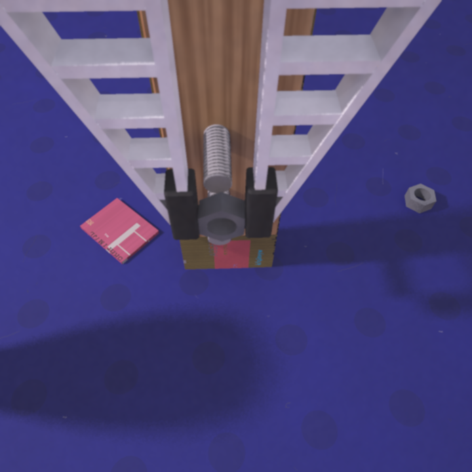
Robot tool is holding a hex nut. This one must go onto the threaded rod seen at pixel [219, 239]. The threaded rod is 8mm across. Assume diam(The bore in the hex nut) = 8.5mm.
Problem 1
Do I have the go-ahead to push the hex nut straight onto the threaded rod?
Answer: Not yet. Tilt the hex nut's rear end 2° to the right, pivoting on its leading end. Move the hex nut 0.9 mm to the left and 17.0 mm further from the camera. Then push it straight on.
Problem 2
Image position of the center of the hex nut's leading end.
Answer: (222, 207)
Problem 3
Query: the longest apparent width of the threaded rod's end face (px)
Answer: 23
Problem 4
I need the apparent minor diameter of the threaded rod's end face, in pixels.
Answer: 13
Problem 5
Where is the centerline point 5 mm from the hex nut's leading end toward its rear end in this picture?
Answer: (221, 221)
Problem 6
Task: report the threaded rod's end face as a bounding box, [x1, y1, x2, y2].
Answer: [208, 232, 231, 245]
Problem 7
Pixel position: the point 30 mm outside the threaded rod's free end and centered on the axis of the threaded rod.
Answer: (221, 327)
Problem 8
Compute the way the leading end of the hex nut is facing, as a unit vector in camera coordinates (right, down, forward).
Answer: [0.00, -0.83, 0.56]
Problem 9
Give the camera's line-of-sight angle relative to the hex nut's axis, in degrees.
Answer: 52
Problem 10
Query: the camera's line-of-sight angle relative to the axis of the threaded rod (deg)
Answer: 57
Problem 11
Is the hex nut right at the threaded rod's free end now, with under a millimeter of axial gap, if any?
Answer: Yes
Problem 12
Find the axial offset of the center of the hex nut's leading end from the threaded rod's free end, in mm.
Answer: 0.4
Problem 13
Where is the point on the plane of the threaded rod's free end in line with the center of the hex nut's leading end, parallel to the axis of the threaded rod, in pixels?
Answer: (222, 206)
